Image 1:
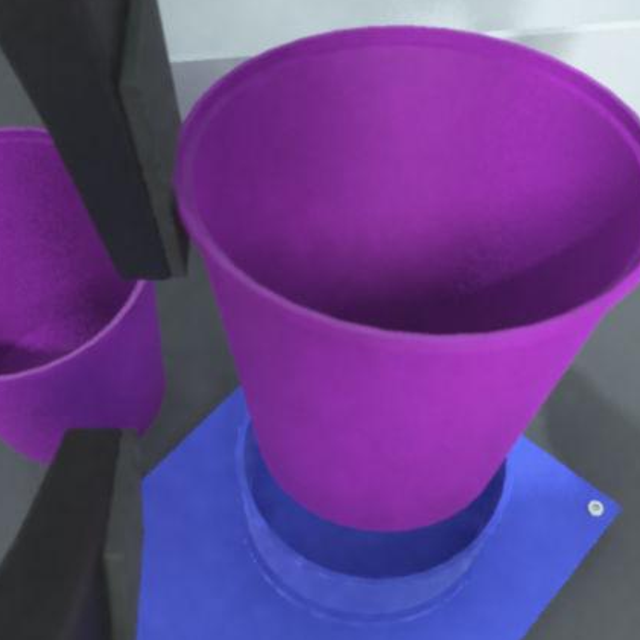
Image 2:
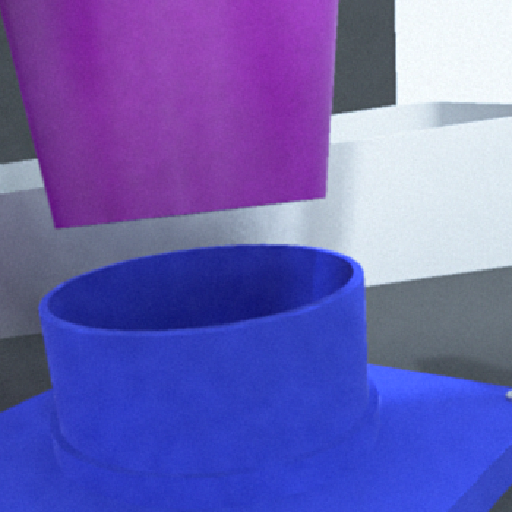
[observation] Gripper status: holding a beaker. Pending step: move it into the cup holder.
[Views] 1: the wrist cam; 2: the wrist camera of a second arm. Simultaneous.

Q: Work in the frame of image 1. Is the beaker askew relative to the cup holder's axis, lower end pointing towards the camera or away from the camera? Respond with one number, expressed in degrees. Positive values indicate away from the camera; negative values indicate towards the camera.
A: -10
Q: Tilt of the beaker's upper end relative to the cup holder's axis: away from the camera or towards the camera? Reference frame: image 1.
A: away
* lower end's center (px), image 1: (379, 424)
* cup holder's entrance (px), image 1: (374, 451)
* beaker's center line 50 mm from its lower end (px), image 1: (409, 229)
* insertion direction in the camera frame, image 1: [0.00, 0.35, 0.94]
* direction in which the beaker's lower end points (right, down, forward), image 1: [-0.01, 0.51, 0.86]
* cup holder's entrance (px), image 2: (196, 281)
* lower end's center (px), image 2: (187, 214)
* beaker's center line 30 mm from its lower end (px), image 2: (172, 55)
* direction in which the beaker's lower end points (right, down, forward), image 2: [0.11, 0.98, 0.16]
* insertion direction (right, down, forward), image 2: [0.14, 0.94, 0.32]
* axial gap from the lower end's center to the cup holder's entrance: 14 mm
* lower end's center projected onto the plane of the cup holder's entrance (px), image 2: (194, 281)
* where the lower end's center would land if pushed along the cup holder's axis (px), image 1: (373, 451)
